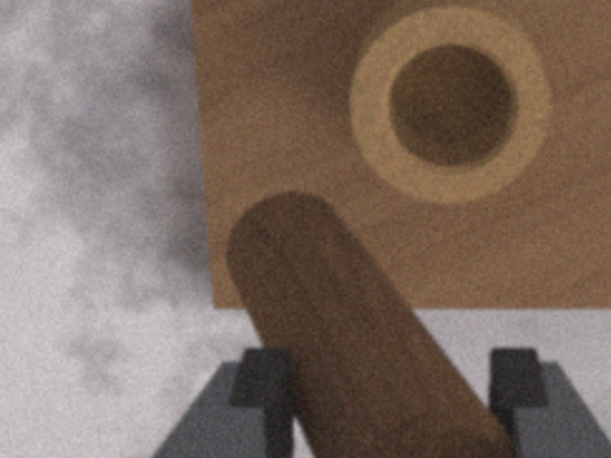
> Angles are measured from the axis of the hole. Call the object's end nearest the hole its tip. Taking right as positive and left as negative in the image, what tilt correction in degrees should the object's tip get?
18°
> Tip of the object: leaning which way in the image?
Left
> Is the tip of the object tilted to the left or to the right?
The tip is tilted to the left.
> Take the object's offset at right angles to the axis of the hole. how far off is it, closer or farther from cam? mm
farther, 24.5 mm
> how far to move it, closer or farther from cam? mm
closer, 24.5 mm
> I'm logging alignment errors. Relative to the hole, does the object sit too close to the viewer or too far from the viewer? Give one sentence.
It sits too far from the viewer.
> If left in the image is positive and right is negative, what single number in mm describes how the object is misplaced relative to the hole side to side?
+27.8 mm
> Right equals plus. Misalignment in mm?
-27.8 mm
